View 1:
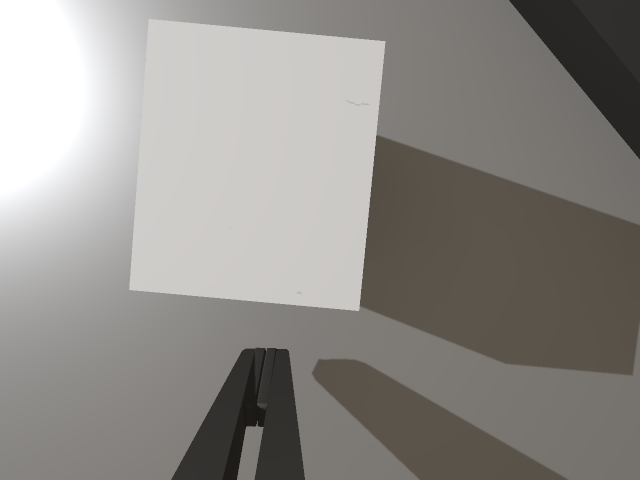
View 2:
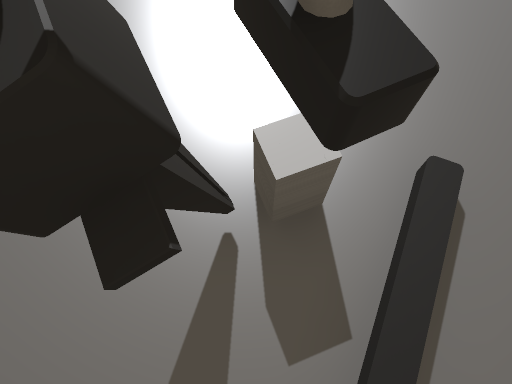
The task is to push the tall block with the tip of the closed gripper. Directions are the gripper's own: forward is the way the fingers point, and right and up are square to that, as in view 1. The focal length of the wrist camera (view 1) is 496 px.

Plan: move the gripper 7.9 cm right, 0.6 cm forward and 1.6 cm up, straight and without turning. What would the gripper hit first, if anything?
Nothing
